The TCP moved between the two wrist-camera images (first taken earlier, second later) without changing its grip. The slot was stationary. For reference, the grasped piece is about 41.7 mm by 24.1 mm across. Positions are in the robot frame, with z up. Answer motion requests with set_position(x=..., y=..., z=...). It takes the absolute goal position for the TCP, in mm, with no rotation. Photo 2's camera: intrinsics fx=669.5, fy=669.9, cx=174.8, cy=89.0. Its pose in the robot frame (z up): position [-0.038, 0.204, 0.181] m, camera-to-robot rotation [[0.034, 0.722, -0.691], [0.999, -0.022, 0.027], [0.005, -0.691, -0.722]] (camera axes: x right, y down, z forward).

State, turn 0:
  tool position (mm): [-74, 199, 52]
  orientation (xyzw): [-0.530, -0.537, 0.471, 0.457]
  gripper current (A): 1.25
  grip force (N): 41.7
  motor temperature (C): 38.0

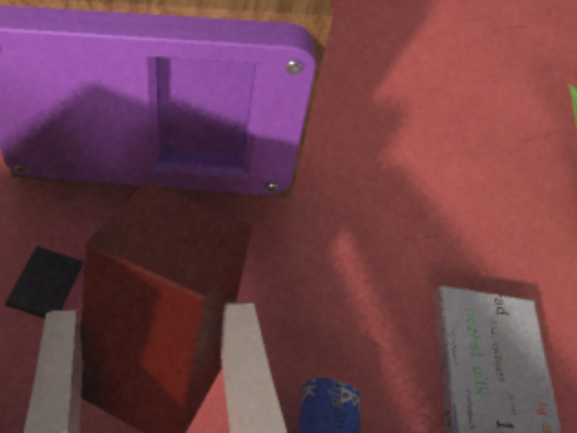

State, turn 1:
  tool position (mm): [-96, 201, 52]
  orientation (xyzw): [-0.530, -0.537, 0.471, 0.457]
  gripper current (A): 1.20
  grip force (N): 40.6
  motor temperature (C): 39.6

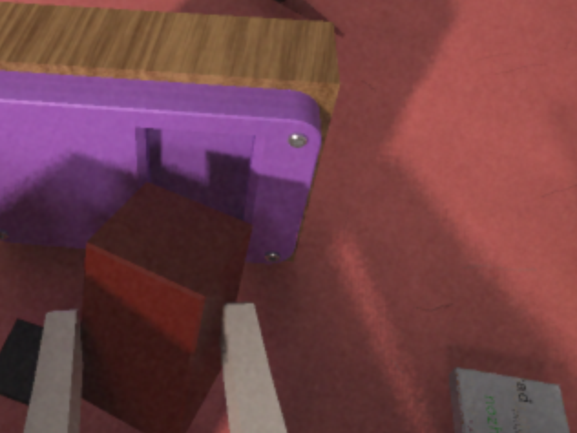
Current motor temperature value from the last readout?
39.6 C
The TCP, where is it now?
[-96, 201, 52]
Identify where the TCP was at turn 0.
[-74, 199, 52]
